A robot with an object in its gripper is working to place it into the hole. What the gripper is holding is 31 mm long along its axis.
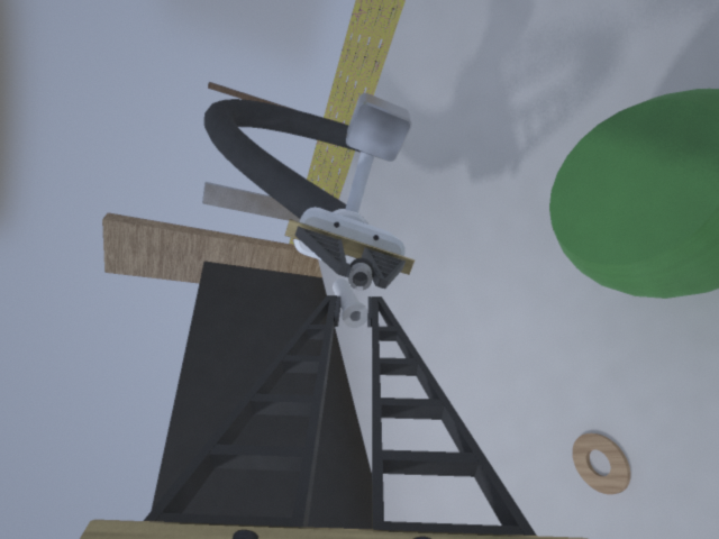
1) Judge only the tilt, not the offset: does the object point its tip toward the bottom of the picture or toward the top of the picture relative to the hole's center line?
Up
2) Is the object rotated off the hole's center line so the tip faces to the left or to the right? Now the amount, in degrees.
Left, 16°
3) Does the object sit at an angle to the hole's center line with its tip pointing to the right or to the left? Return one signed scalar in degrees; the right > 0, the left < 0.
-16
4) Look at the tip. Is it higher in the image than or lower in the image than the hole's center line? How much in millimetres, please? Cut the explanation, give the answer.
Higher, 0.4 mm
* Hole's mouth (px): [360, 279]
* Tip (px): [340, 286]
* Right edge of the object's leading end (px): [348, 285]
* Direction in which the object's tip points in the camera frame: [-0.25, -0.35, 0.90]
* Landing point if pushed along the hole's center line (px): [343, 278]
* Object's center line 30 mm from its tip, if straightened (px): [335, 304]
